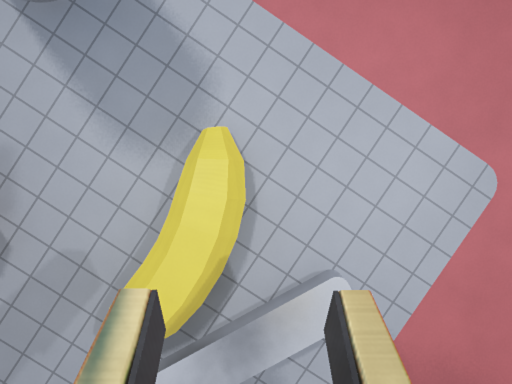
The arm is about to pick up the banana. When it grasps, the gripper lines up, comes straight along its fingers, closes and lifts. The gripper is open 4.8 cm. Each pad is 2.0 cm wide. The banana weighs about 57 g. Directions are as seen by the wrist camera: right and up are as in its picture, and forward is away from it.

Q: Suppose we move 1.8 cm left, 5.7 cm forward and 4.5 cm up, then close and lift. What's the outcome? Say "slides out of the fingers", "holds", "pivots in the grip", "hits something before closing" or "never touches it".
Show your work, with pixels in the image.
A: Open fingertips: (153, 167) and (262, 169)
Their height above the table: 1.4 cm
Way in: clear.
The fingers overlap it by 2.3 cm from their tips.
Width at the pads: 3.0 cm
Once gripped, the pads press on it about 15° from head-on.
Weight: about 57 g
Center of mass: (182, 251)
The pads can hold that.
Answer: holds

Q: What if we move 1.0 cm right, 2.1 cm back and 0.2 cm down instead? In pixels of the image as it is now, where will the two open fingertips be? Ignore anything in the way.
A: (181, 345) and (386, 346)

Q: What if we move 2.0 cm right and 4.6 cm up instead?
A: (231, 150) and (396, 153)

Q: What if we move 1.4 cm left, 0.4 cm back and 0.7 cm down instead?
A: (107, 338) and (279, 339)

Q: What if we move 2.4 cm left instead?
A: (80, 308) and (246, 309)

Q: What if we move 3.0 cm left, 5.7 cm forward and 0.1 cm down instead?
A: (127, 270) and (235, 270)

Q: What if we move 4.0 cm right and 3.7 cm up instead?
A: (302, 180) and (466, 182)

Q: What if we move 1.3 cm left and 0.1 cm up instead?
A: (116, 305) and (283, 306)
